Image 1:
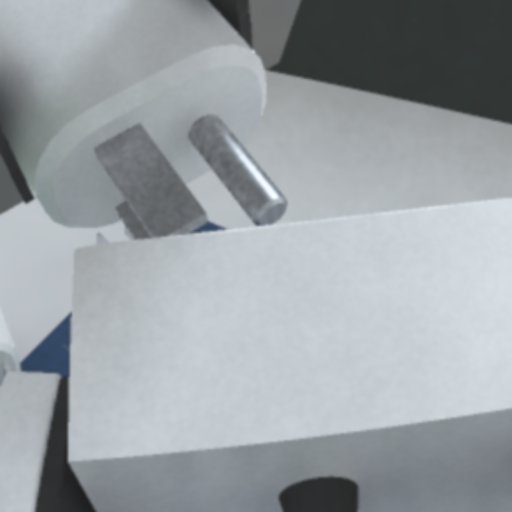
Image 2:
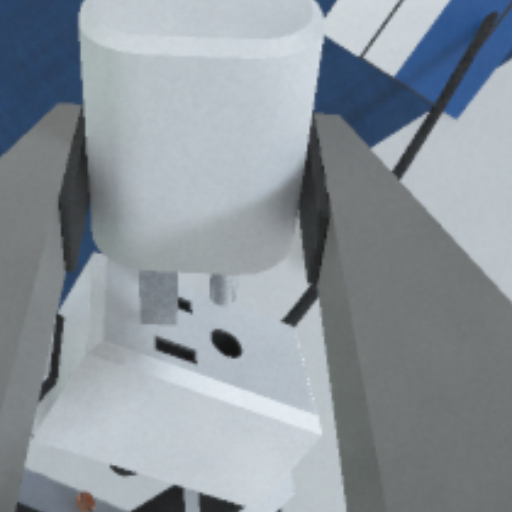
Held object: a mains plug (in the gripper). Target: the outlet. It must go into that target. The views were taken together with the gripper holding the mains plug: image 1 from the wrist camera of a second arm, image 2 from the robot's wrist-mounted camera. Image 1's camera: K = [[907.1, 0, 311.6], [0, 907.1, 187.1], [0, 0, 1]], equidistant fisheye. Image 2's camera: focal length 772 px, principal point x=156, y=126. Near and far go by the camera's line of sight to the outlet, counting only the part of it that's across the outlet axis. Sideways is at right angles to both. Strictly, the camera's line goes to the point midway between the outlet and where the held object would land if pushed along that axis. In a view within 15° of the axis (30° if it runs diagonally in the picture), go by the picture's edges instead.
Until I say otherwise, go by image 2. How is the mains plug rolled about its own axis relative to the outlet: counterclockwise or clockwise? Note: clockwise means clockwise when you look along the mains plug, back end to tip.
clockwise
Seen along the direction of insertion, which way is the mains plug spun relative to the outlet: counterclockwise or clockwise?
It's spun clockwise.
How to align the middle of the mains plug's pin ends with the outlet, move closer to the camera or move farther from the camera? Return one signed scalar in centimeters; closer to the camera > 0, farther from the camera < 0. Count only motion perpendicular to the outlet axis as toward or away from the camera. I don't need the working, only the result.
-0.26
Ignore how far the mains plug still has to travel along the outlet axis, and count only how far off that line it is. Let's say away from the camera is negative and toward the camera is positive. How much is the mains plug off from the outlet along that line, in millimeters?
+2.6 mm
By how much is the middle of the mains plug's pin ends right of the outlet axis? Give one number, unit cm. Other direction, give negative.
-0.51
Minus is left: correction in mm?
5.1 mm
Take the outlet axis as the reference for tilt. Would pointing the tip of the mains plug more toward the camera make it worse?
No
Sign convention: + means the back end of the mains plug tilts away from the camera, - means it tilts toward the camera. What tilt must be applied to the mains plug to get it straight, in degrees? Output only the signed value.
+19.5
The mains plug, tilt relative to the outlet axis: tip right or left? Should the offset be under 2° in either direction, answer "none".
right
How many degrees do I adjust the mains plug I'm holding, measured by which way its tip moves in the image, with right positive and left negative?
-20.6°
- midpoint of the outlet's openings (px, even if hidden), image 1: x=287, y=283
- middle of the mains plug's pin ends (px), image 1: x=230, y=240
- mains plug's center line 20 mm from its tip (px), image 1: x=147, y=128
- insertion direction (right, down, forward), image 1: [0.13, 0.73, -0.67]
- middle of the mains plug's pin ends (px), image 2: x=189, y=296
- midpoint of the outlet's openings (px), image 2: x=198, y=333
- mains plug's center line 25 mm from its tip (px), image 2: x=193, y=189
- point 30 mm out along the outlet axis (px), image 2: x=284, y=213
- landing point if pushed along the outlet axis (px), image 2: x=171, y=322
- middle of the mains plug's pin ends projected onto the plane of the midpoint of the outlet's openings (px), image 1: x=235, y=289
